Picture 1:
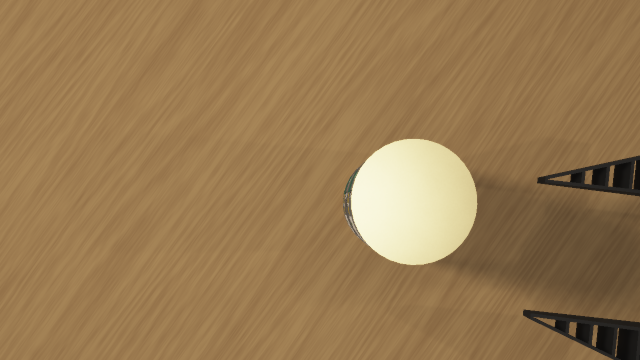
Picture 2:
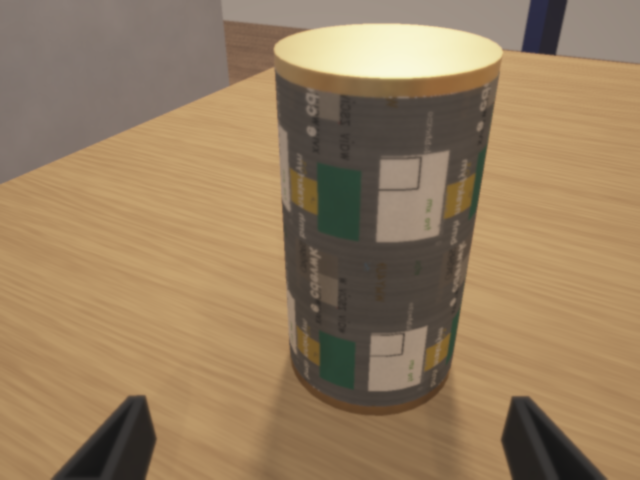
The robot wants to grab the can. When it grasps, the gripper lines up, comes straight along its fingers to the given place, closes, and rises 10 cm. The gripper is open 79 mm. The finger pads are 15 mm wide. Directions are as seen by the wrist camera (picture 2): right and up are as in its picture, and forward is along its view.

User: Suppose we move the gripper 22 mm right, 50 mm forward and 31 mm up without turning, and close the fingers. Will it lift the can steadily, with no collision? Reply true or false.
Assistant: false

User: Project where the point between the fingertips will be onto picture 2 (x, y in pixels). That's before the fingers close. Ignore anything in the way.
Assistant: (394, 268)

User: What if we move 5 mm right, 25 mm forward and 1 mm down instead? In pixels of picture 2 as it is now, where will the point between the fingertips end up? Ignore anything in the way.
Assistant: (343, 391)

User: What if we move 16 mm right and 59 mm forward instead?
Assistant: (374, 359)
